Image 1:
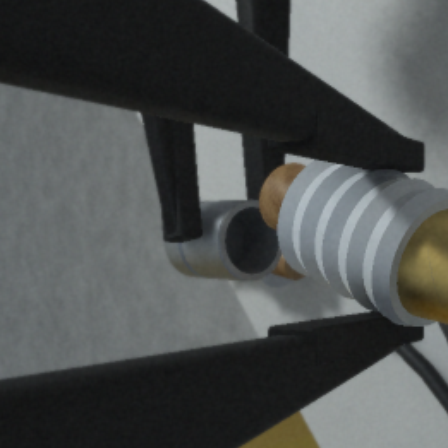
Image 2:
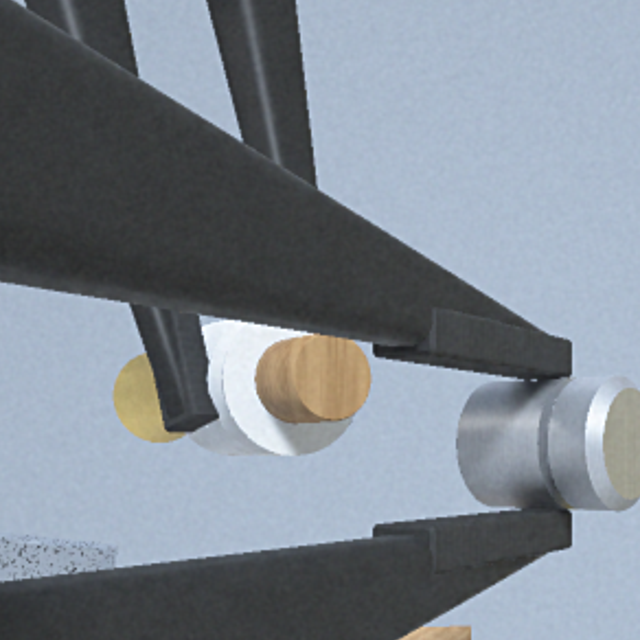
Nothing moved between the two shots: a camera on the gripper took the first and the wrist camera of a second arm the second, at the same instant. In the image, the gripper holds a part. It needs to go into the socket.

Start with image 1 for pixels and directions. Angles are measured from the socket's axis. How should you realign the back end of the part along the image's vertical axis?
Tilt it up
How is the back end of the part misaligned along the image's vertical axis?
Tilted down
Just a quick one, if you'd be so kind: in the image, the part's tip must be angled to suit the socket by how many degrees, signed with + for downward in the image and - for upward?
+17.1°
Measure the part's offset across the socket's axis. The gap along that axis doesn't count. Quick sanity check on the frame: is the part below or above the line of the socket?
Above
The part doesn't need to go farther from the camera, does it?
Yes, it does.
